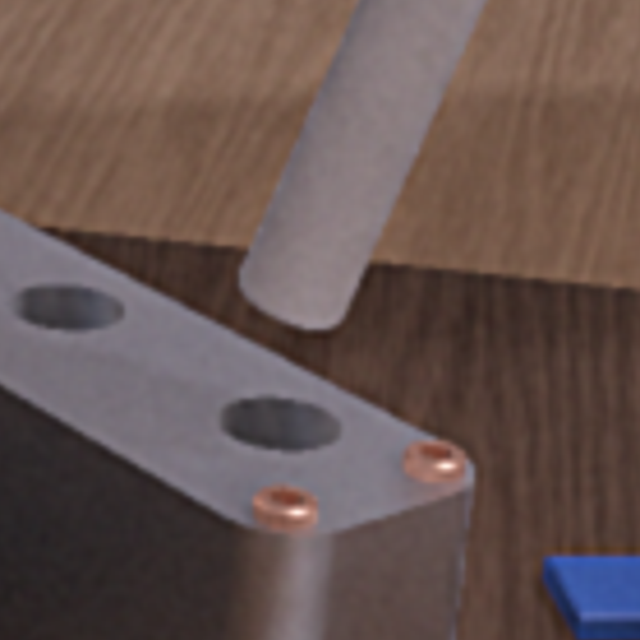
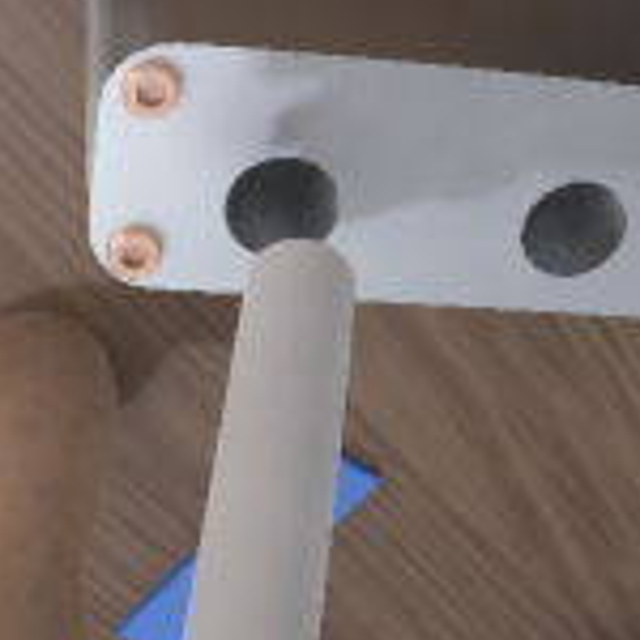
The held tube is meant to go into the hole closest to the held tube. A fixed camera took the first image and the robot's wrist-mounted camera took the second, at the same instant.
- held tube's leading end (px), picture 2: [302, 274]
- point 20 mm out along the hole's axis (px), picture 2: [305, 304]
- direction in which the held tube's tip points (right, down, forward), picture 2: [0.18, -0.74, 0.65]
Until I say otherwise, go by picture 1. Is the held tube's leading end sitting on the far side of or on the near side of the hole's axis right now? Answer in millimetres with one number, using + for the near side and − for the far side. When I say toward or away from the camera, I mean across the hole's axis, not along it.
0
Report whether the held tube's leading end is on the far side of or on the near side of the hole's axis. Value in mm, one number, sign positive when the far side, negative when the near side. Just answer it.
0
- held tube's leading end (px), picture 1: [287, 304]
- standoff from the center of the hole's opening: 14 mm
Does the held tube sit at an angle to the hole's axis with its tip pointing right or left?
left
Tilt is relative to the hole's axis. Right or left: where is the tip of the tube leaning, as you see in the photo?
left
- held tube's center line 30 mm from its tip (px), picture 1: [397, 54]
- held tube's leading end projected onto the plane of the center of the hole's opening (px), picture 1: [276, 421]
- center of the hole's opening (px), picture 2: [282, 208]
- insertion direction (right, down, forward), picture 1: [-0.02, 0.93, 0.37]
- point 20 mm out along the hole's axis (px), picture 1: [294, 252]
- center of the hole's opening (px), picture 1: [279, 423]
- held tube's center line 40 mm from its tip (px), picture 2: [259, 585]
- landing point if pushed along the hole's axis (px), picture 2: [286, 209]
